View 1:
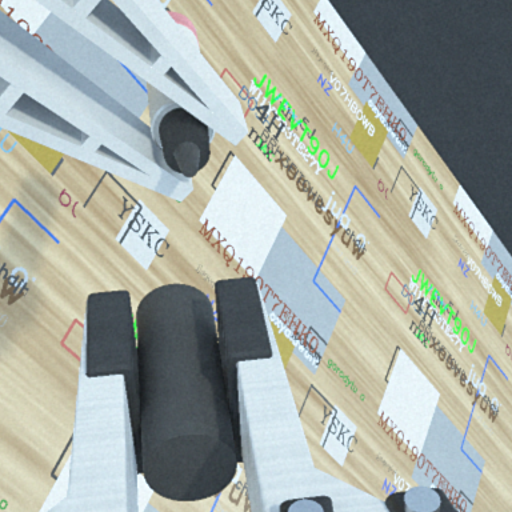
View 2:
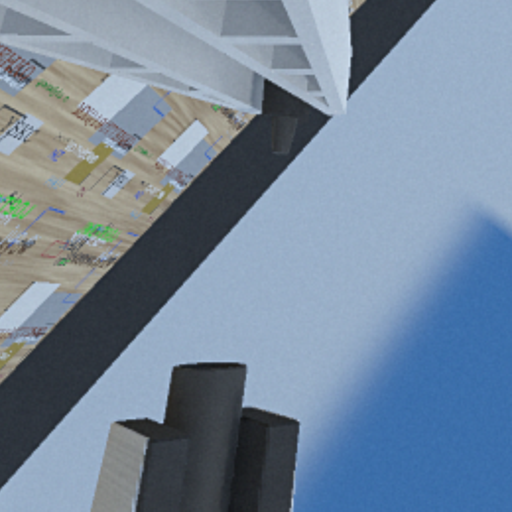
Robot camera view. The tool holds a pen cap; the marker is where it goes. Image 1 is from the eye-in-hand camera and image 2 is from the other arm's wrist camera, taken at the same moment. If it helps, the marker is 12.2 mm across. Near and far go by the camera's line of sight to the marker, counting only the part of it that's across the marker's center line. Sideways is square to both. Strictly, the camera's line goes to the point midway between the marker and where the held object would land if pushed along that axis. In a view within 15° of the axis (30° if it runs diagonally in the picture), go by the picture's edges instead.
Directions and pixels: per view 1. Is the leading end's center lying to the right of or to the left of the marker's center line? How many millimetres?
Left, 7 mm
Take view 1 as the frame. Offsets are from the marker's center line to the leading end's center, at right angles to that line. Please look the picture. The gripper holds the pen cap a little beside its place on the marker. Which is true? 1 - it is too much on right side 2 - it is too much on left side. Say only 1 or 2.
2
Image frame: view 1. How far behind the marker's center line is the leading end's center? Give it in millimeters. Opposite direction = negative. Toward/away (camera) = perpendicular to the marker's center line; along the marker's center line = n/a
5
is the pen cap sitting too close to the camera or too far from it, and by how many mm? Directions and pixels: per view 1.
too far from the camera, 5 mm
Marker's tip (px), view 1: (189, 170)
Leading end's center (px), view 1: (174, 314)
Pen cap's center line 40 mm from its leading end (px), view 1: (190, 468)
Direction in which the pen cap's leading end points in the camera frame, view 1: [-0.10, -0.55, 0.83]
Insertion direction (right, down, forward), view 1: [-0.10, -0.55, 0.83]
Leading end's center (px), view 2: (210, 365)
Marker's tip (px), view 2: (280, 153)
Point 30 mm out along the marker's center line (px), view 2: (262, 287)
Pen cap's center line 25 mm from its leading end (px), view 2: (189, 503)
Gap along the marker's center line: 46 mm
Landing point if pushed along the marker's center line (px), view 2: (243, 152)
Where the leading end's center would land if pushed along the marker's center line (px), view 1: (162, 194)
